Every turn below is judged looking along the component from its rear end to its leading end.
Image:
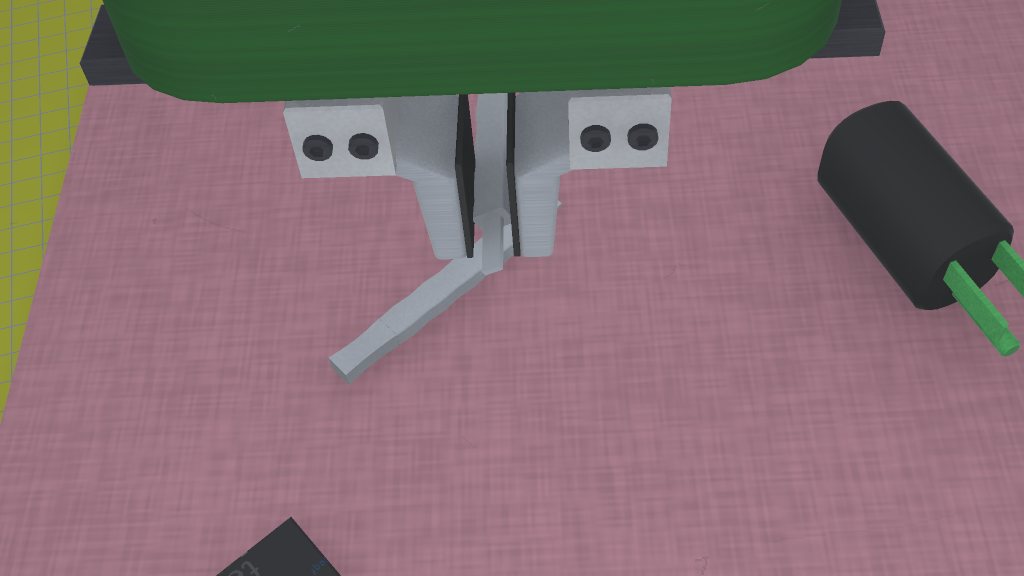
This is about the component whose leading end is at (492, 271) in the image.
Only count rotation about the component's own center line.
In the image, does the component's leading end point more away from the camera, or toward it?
Toward
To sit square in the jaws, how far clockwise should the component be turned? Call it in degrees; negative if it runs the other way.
-27
